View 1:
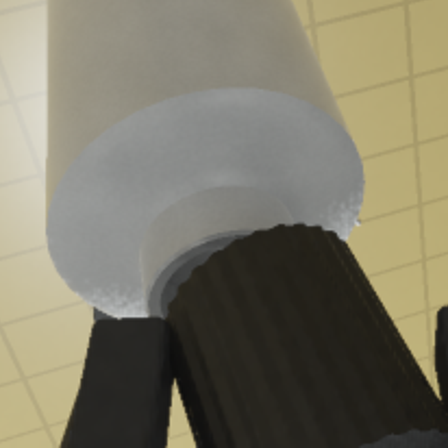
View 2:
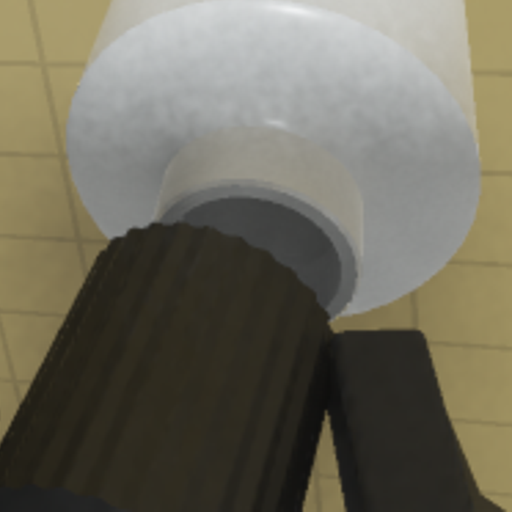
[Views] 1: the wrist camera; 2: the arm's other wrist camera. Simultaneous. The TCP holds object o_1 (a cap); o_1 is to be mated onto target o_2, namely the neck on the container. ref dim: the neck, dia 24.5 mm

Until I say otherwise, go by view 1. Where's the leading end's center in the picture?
(261, 302)
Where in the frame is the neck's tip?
(228, 292)
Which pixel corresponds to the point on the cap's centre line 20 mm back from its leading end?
(319, 431)
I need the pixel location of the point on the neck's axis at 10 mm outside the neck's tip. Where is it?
(240, 352)
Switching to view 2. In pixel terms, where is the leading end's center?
(210, 322)
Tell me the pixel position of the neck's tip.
(252, 264)
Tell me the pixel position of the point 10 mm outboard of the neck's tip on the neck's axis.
(241, 337)
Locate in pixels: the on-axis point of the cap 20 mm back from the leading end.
(148, 486)
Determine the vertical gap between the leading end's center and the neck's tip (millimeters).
5.7 mm
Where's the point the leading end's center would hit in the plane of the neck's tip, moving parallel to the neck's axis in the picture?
(217, 282)
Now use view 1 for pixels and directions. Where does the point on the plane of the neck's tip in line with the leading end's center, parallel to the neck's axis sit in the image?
(253, 270)
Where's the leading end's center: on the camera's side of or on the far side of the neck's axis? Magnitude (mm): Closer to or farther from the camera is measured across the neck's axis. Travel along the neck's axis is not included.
Camera's side, 3.3 mm
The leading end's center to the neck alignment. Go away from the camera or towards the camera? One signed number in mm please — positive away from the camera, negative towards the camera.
3.3
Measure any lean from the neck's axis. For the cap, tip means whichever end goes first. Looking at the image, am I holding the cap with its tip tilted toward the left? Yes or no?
Yes
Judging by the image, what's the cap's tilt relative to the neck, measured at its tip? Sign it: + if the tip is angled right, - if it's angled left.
-8.8°
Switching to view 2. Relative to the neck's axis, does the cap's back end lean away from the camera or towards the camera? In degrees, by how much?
Away, 1.0°
